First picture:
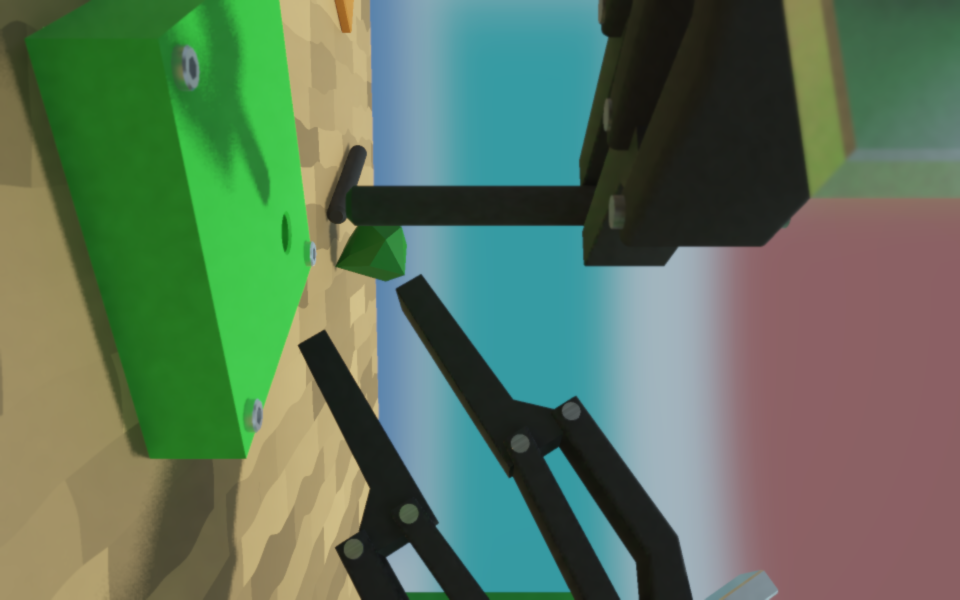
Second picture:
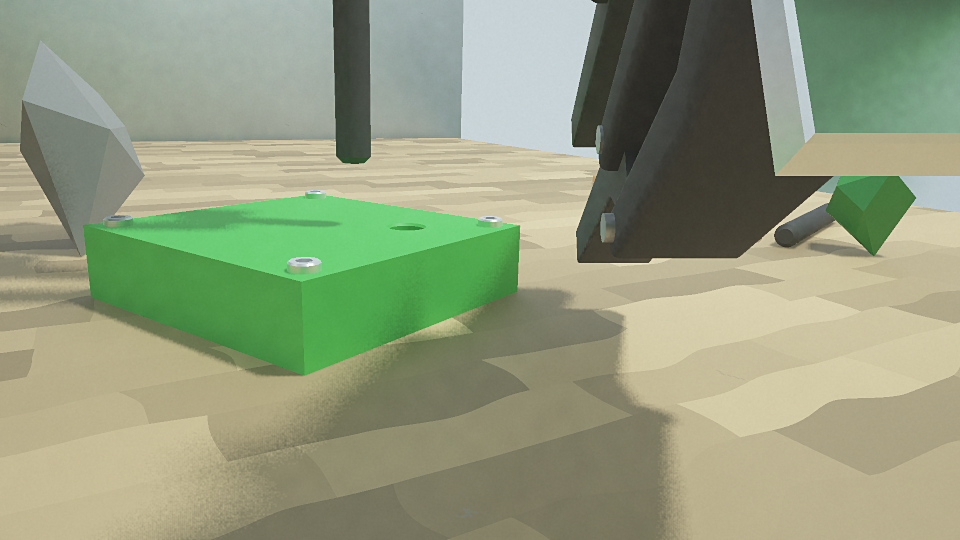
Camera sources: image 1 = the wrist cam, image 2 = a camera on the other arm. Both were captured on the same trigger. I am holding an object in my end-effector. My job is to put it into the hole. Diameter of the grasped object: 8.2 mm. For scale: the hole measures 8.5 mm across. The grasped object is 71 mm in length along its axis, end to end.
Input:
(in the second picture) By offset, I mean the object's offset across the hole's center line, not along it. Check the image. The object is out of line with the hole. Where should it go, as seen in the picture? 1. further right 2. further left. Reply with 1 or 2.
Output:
1

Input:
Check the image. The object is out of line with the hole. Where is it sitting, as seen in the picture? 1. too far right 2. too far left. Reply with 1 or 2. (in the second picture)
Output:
2

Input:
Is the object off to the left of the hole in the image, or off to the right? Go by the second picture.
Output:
It's off to the left.
